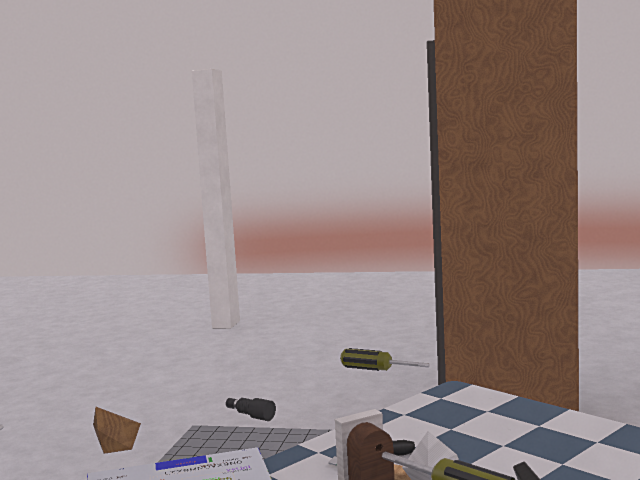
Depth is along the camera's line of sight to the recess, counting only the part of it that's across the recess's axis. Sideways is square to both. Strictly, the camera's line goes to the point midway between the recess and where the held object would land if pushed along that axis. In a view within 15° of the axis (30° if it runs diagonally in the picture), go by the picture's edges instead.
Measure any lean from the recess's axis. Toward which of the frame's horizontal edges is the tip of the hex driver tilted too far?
Toward the bottom edge
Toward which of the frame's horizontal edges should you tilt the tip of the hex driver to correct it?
Toward the top edge
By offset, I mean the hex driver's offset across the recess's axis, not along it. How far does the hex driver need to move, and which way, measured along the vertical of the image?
1.8 mm toward the top
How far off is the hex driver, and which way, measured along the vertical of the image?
1.8 mm toward the bottom
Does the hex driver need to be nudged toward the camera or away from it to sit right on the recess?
Toward it
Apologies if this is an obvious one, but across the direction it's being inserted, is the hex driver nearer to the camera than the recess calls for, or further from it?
further
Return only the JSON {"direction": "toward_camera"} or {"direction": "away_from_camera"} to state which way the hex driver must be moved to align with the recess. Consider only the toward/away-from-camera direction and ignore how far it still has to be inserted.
{"direction": "toward_camera"}
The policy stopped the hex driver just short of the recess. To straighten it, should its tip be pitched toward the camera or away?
Its tip should be pitched away from the camera.
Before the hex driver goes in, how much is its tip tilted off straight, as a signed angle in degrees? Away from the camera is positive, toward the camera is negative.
-10.5°
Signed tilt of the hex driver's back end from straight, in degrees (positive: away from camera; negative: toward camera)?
+10.5°
